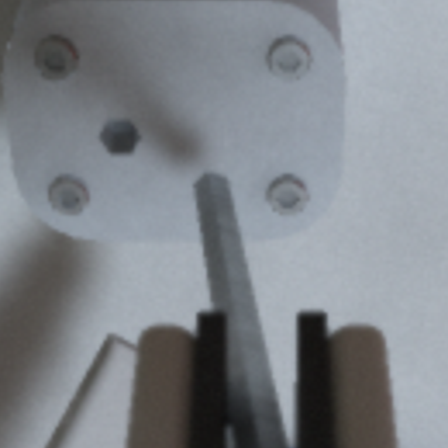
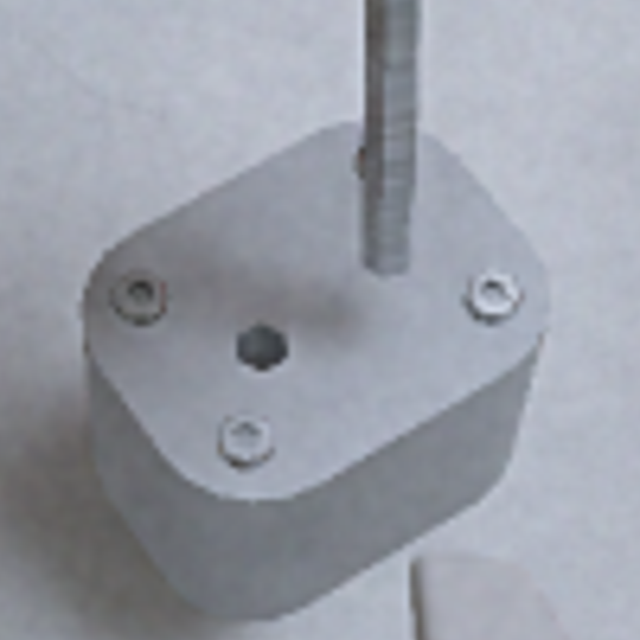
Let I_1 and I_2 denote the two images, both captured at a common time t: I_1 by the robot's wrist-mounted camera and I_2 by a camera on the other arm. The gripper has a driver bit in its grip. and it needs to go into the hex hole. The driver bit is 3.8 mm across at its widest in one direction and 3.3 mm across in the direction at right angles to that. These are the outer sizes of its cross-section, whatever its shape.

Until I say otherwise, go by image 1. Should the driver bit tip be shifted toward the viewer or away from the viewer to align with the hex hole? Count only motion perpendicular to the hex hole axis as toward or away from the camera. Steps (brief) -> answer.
Image 1: leading end at (212, 189), hex hole at (119, 136)
Image 2: leading end at (386, 261), hex hole at (262, 347)
Let g be the gap along the axis, d the offset away from image 1's camera, and s the offset to the right in image 1
s ≈ 9.5 mm
In image 1 it looks 3.1 mm out along the axis: 0.45 g + 0.89 d - 0.06 s = 3.1
In image 2 it looks 6.6 mm out along the axis: 0.49 g - 0.77 d + 0.41 s = 6.6
Solving: g = 6.7 mm, d = 0.7 mm
Final answer: Toward
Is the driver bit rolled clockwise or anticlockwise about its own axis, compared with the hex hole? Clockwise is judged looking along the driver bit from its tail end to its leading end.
Clockwise
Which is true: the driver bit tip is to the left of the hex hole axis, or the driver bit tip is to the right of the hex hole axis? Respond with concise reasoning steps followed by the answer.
Leading end at (212, 189), hex hole at (119, 136)
Gap along the axis ≈ 6.8 mm
Pushed straight in, it lands at (214, 156)
Its miss has a component of 95.7 px to the right
Scale that way ≈ 10.13 px/mm
Offset = 95.7 / 10.13 = 9.4 mm
Final answer: Right
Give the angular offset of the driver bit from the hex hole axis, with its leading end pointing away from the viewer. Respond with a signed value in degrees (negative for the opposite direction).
13
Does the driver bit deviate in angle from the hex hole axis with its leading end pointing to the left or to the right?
Left
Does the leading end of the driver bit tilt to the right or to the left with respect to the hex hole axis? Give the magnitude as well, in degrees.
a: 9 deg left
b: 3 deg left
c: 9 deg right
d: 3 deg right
b
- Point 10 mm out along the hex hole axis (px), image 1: (111, 185)
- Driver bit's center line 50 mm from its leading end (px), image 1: (253, 404)
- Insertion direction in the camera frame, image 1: [0.00, -0.64, 0.77]
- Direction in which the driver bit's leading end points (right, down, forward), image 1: [-0.08, -0.46, 0.88]
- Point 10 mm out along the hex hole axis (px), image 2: (265, 278)
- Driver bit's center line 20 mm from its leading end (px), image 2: (392, 50)
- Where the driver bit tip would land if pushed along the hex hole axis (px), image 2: (380, 309)
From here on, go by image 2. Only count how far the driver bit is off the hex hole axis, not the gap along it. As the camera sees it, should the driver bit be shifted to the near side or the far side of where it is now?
the near side
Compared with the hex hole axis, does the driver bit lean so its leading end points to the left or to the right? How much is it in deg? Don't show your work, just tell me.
Right, 4 deg
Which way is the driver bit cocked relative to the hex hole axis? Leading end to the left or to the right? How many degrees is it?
Right, 4 deg
